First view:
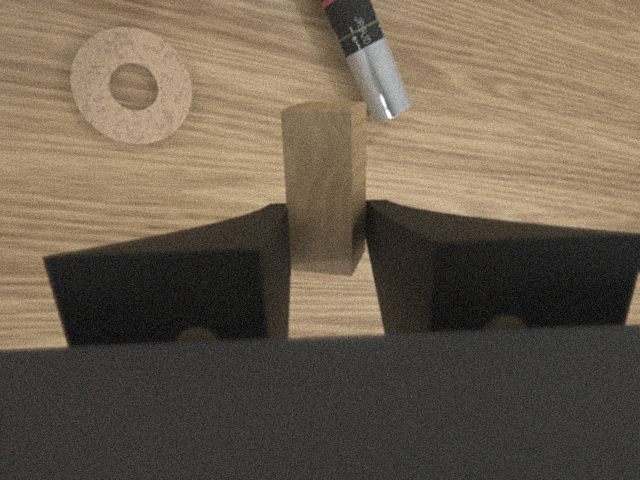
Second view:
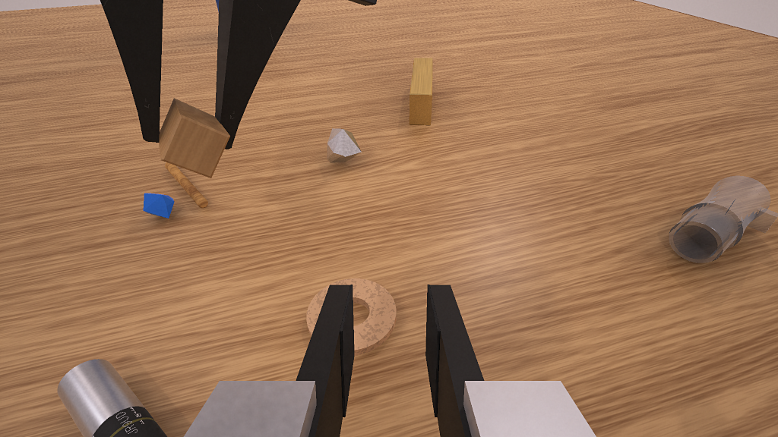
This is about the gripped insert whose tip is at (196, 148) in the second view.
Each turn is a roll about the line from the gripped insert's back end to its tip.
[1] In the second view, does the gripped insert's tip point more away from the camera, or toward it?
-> toward
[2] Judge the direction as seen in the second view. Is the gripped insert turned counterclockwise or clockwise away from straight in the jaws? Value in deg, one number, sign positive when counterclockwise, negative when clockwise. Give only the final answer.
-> -18
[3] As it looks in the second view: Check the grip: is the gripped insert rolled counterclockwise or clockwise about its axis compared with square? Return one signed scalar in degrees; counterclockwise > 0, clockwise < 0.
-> -18
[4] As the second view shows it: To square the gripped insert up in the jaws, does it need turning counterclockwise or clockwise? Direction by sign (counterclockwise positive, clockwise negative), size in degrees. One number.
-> +18
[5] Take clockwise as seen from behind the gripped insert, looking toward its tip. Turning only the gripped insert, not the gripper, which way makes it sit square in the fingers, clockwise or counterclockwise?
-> clockwise
